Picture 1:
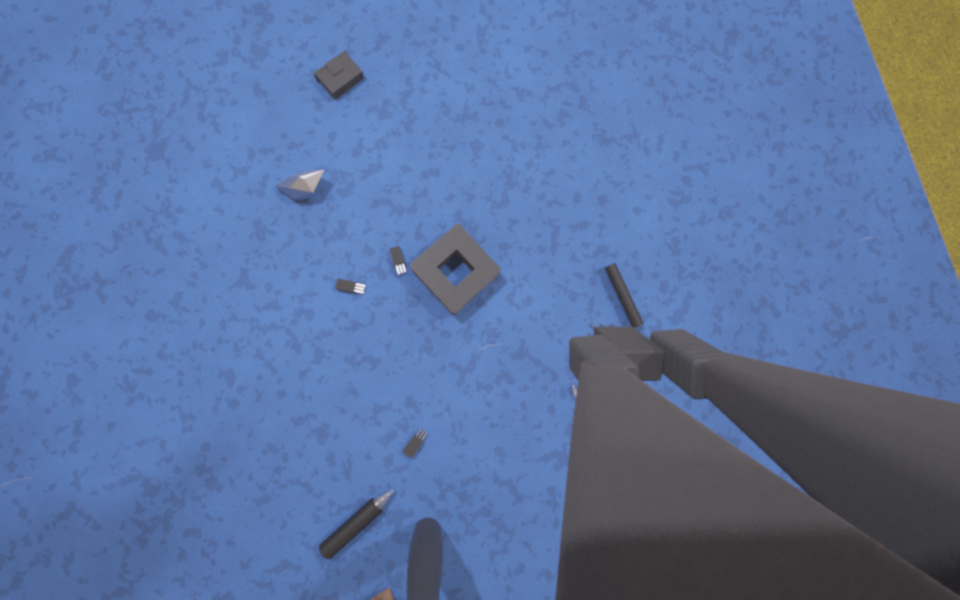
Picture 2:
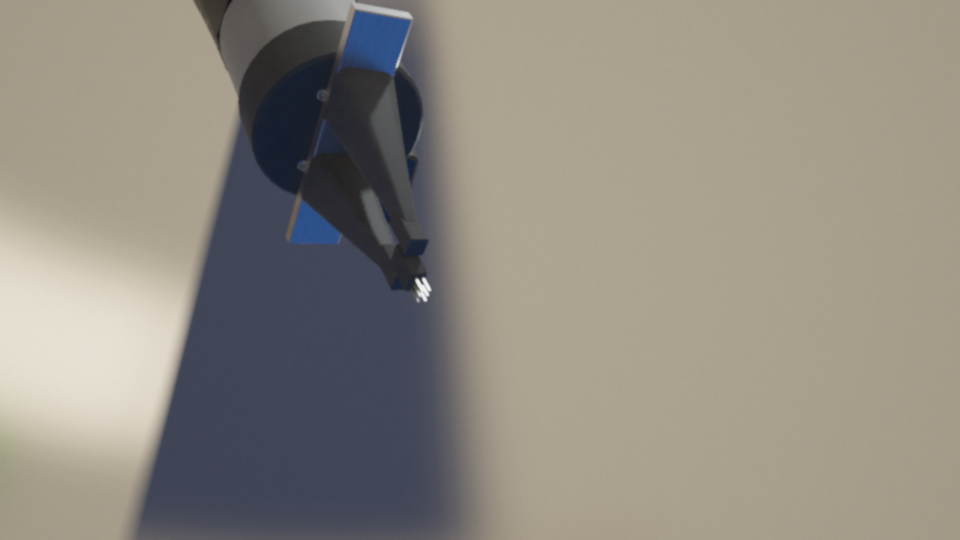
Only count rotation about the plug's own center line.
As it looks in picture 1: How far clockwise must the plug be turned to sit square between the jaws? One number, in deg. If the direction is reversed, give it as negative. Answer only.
-5
